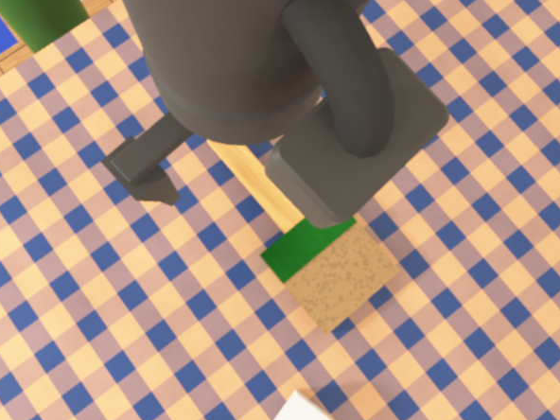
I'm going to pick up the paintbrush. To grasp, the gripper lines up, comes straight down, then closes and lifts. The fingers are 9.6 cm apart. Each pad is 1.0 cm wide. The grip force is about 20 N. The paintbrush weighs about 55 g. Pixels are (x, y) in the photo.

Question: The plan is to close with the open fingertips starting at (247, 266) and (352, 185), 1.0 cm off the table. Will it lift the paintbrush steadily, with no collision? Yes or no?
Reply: Yes
